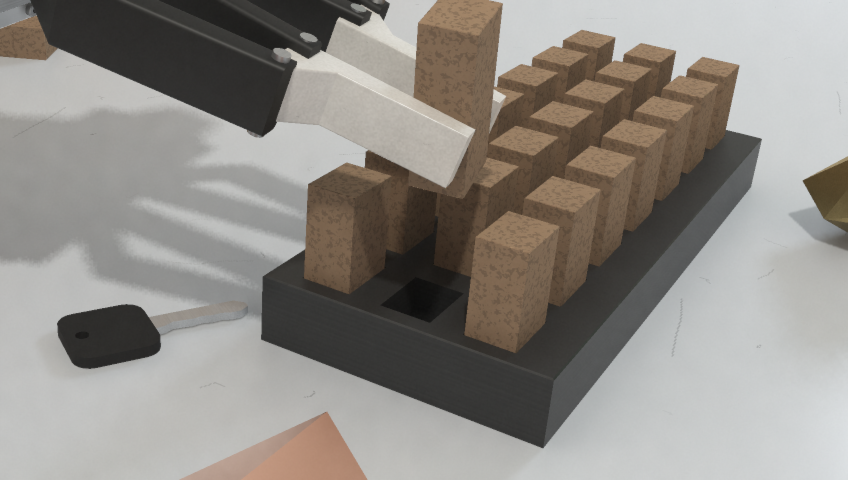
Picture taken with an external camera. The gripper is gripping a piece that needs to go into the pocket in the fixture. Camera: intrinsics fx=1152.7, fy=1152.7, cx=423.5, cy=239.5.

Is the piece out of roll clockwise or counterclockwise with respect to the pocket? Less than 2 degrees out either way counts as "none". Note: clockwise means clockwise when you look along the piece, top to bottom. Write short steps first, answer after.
Across its bottom, its midline runs from (421, 167) to (474, 180)
Matched to the pocket, that would run from (423, 165) to (472, 182)
So it's rolled about 10° counterclockwise
Final answer: Counterclockwise

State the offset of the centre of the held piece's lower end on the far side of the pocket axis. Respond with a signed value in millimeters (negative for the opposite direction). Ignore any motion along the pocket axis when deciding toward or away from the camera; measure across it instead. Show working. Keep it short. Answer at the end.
Bottom at (447, 173), pocket at (422, 299)
Gap along the axis ≈ 39.2 mm
Pushed straight in, it lands at (435, 300)
Its miss has a component of 0.0 px towards the camera
Scale that way ≈ 1.73 px/mm
Offset = 0.0 / 1.73 = 0.0 mm
Final answer: 0.0

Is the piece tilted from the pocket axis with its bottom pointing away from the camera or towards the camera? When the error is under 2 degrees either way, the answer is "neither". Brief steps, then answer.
If it were straight, the piece would be seen about 67° from end-on
It's seen about 57° from end-on
Its top leans 67 - 57 = 10° towards the camera, so its bottom points away from the camera
Final answer: Away
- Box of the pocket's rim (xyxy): [380, 277, 463, 322]
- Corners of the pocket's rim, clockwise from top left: (380, 305), (415, 277), (463, 293), (429, 322)
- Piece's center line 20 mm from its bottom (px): (453, 109)
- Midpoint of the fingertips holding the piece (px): (477, 140)
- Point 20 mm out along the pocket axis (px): (428, 236)
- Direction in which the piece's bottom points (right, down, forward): [-0.06, 0.80, 0.59]
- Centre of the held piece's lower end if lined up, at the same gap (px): (434, 172)
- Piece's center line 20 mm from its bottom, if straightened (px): (454, 103)
